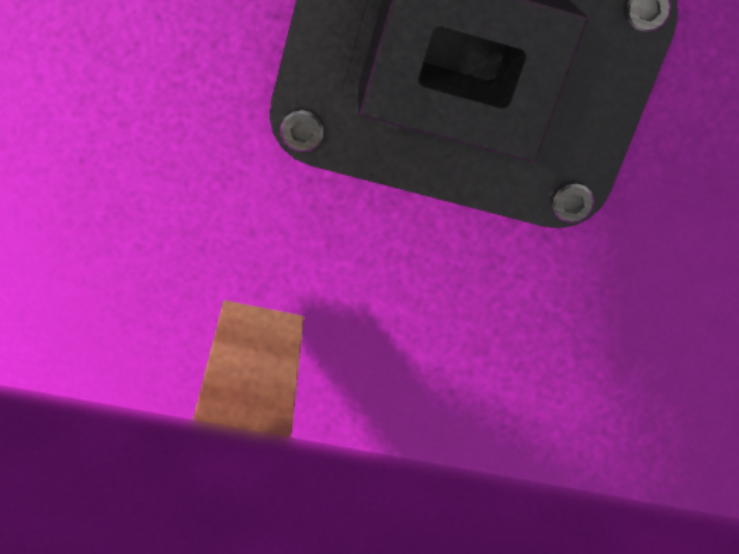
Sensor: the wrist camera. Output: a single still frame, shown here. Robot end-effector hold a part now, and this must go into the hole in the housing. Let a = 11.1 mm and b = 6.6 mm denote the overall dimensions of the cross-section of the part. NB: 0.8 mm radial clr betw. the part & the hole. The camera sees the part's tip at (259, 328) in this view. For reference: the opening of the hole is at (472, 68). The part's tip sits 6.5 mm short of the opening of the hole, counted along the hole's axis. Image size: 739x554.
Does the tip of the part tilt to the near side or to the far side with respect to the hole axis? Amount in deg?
1.6° to the near side
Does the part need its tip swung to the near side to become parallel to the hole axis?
no
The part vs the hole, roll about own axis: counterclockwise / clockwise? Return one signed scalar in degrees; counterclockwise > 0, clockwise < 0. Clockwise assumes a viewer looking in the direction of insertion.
2.6
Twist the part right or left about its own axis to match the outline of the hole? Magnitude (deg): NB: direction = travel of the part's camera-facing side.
2.6° right
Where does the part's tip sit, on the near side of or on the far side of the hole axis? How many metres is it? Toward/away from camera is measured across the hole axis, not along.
0.0341 m to the far side
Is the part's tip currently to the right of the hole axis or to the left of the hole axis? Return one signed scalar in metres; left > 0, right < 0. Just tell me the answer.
0.0290
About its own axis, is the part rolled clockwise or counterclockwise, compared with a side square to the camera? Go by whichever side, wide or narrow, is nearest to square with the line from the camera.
clockwise
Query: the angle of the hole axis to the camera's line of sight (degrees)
15.6
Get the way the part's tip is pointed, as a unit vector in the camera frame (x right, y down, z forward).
[-0.02, -0.43, 0.90]
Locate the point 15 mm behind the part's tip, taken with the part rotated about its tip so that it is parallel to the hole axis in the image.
(249, 387)
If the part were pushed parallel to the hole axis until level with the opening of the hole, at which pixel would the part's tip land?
(263, 306)
